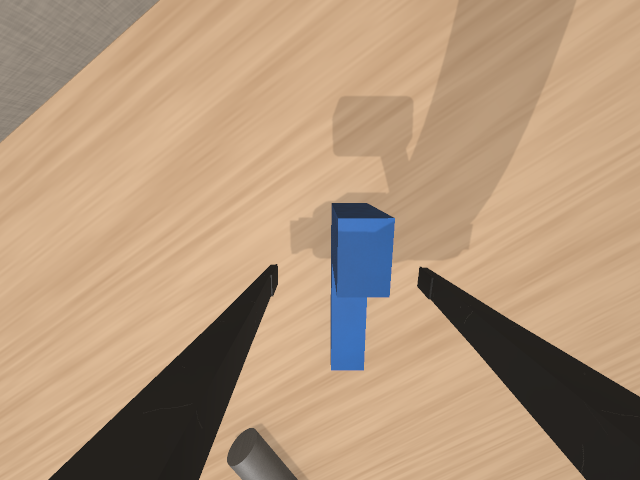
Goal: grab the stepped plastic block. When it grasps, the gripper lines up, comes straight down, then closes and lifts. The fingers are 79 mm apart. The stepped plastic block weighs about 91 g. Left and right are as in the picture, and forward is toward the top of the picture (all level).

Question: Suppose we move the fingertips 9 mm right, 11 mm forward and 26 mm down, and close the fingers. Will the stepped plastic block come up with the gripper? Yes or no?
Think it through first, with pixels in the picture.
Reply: Open fingertips: [297, 242] and [418, 245]
Their height above the table: 21 mm
Way in: clear.
The fingers overlap it by 47 mm from their tips.
Width at the pads: 25 mm
Once gripped, the pads press on it head-on.
Weight: about 91 g
Center of mass: [352, 269], 16 mm horizontally from the middle of where it's gripped
The pads can hold that.
Answer: Yes
